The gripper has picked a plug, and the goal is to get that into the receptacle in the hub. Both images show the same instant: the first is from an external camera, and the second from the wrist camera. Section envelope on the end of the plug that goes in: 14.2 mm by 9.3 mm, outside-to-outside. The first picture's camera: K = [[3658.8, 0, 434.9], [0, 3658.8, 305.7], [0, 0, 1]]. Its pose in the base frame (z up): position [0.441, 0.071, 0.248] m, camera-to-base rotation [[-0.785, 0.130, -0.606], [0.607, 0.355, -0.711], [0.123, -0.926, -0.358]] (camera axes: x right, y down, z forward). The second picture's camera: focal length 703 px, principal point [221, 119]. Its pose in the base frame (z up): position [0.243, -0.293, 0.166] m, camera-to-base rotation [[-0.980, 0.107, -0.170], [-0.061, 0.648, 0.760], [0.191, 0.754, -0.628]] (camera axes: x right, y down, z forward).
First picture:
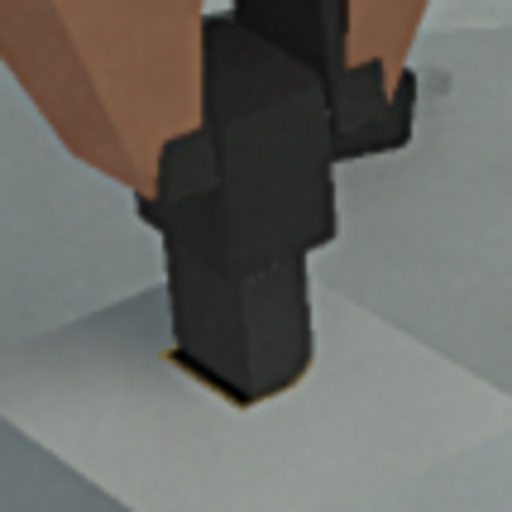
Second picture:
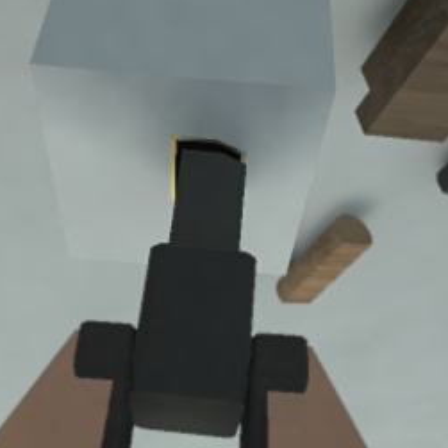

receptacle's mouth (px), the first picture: [241, 362]
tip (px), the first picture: [250, 354]
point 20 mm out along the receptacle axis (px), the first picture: [221, 193]
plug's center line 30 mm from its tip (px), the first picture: [224, 105]
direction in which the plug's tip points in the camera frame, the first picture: [0.05, 0.83, 0.56]
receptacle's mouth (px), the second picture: [207, 171]
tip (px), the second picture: [212, 177]
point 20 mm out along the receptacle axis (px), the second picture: [196, 294]
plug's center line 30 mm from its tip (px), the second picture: [189, 382]
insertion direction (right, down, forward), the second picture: [0.06, -0.76, 0.65]
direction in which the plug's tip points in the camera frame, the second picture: [0.09, -0.80, 0.59]
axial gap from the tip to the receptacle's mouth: 0.8 mm
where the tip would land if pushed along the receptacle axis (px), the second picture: [213, 173]
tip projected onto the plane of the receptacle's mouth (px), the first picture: [250, 360]
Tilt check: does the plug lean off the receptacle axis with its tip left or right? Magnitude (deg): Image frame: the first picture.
left, 1°
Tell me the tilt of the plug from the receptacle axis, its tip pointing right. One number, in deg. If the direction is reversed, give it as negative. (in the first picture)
-1
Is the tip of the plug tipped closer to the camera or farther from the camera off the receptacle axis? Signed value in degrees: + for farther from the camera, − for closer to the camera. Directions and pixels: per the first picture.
4
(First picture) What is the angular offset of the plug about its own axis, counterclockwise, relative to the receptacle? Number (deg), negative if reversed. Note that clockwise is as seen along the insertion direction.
0
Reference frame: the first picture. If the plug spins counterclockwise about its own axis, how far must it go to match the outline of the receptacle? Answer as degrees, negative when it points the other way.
0
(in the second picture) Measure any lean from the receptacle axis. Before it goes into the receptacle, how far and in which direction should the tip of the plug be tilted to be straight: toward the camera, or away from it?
4° away from the camera
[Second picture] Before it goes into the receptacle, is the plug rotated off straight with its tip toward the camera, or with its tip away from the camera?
It's rotated with its tip toward the camera.
